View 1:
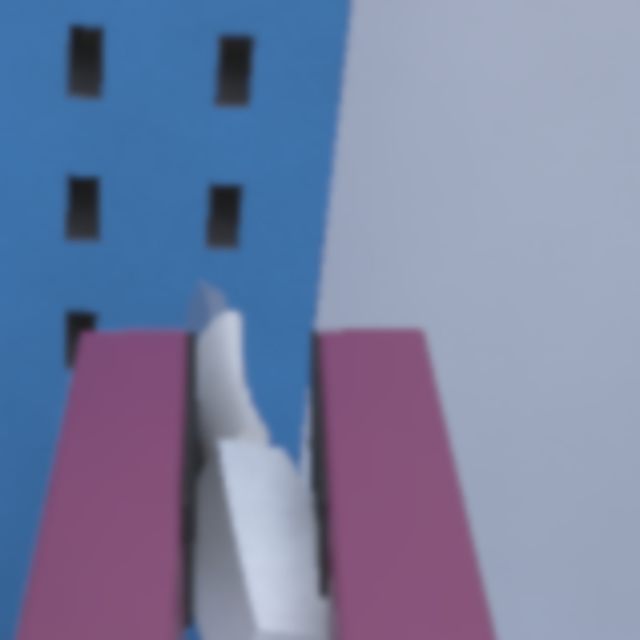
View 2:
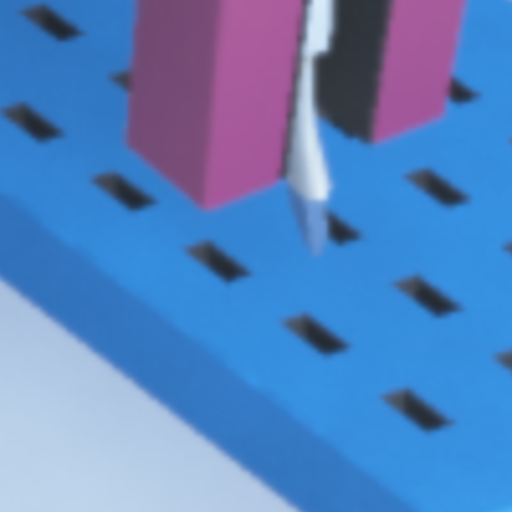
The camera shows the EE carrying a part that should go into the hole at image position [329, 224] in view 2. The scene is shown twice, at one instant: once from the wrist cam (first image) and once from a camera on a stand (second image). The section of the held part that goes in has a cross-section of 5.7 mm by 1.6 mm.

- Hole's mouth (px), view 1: (80, 340)
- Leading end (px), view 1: (197, 293)
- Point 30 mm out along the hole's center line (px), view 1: (53, 588)
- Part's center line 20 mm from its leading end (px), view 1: (232, 457)
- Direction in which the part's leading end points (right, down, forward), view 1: [-0.16, -0.63, 0.76]
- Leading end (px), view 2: (312, 248)
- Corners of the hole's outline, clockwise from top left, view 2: (296, 212), (318, 205), (361, 236), (339, 243)
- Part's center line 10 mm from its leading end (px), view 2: (300, 153)
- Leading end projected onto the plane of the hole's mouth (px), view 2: (310, 311)
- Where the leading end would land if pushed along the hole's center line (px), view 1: (199, 247)
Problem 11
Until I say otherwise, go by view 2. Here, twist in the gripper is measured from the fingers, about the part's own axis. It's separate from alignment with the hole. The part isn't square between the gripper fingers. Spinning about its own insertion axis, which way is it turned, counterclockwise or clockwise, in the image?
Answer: clockwise
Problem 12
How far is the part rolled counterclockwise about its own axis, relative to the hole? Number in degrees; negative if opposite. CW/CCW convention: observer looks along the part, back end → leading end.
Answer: -17.3
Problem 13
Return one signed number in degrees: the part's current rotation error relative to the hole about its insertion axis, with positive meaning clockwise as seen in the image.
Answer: 17.3
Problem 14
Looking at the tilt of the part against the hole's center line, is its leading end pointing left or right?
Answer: Right
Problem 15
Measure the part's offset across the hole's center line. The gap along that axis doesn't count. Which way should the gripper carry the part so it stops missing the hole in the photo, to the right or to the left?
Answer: It should carry it to the right.
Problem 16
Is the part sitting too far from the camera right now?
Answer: No
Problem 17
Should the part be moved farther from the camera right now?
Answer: Yes
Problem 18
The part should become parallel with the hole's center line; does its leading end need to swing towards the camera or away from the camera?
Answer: Towards
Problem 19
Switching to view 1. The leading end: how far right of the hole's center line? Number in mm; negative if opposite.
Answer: 10
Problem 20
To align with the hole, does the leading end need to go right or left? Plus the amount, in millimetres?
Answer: 10 mm left
